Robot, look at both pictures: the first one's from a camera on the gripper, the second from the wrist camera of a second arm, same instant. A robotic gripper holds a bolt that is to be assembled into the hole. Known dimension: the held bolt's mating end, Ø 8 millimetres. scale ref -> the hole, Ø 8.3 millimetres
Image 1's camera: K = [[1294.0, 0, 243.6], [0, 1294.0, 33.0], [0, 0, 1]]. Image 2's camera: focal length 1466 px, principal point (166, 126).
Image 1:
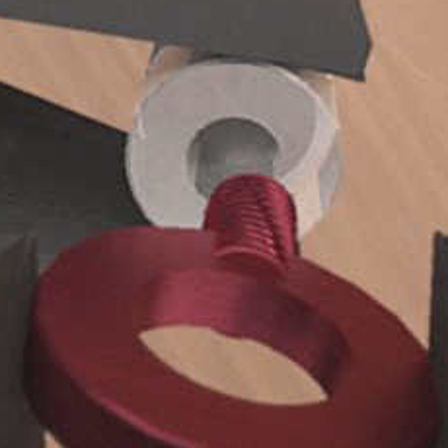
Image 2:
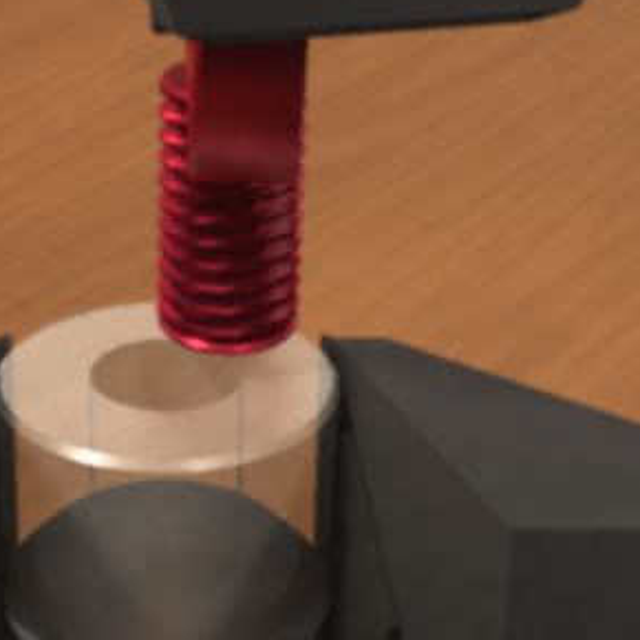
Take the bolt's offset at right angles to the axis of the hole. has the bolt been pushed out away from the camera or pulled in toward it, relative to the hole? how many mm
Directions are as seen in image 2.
pushed out away from the camera, 3 mm

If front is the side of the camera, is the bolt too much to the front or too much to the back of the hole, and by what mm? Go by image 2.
Too much to the back, 3 mm.

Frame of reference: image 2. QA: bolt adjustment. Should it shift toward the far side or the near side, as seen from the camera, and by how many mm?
Near side, 3 mm

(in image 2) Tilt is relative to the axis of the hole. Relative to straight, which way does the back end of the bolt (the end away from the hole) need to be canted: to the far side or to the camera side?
Far side

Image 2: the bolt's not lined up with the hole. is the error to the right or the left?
to the right

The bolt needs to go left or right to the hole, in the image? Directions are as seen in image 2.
Left

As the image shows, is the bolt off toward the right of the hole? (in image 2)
Yes
